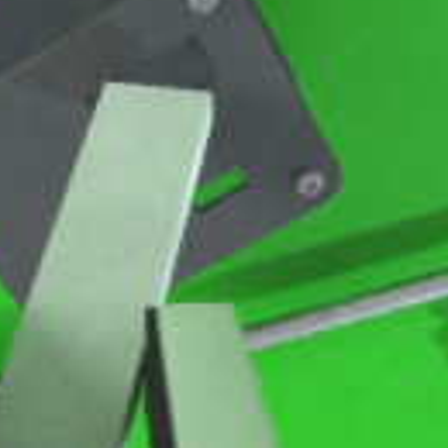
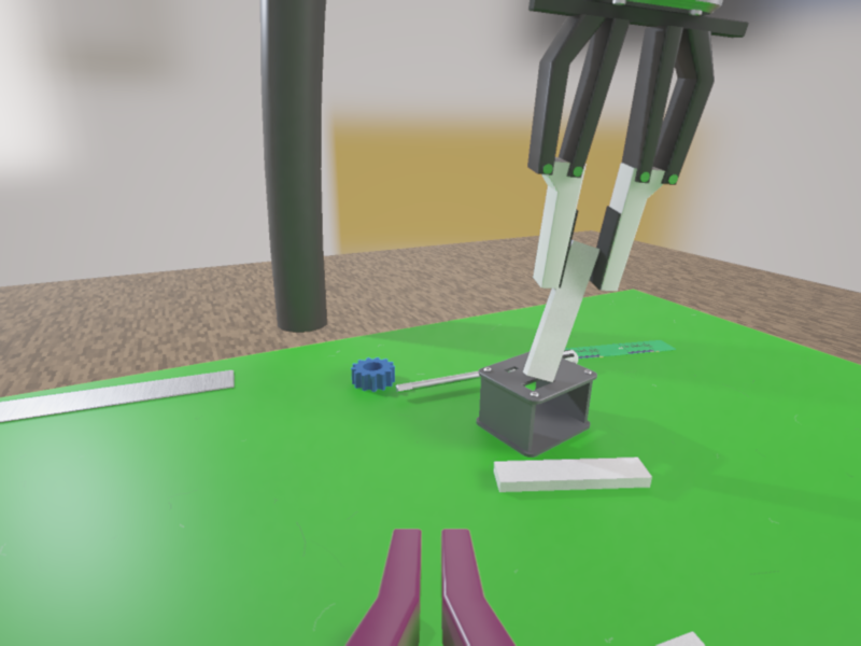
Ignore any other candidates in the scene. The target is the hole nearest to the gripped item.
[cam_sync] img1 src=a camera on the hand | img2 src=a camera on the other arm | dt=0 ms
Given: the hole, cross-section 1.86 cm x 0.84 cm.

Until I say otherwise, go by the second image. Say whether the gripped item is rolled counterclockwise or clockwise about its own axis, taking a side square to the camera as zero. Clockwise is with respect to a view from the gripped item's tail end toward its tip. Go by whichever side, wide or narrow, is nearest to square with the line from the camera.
counterclockwise
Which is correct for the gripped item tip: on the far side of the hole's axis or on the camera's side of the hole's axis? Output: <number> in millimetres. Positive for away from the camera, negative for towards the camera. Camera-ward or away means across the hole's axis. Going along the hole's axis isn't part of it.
0.8
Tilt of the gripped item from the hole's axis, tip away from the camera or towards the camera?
towards
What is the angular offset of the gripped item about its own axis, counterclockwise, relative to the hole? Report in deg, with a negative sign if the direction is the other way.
-30
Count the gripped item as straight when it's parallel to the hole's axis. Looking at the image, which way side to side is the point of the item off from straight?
Left
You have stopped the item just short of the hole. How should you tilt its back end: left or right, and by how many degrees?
Left, 13°
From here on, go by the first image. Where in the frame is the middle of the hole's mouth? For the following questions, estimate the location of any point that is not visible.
(154, 89)
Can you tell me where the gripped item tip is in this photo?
(158, 103)
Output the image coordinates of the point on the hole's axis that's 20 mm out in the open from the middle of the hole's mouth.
(172, 150)
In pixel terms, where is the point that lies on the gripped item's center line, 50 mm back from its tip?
(88, 330)
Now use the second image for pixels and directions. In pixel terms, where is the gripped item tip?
(538, 376)
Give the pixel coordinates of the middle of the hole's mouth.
(538, 382)
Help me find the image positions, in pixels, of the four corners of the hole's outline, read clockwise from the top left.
(521, 384), (543, 375), (554, 380), (532, 390)
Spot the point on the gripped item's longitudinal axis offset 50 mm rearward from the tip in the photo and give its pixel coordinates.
(567, 293)
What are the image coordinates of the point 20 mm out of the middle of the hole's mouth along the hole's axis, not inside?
(541, 350)
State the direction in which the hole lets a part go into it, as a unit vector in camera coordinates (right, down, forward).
[-0.01, 0.93, 0.36]
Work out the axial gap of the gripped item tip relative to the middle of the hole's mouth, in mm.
3.2 mm
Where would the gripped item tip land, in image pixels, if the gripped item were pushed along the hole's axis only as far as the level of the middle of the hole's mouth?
(537, 381)
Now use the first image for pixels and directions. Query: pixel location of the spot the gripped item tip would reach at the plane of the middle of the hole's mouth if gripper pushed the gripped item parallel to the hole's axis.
(155, 94)
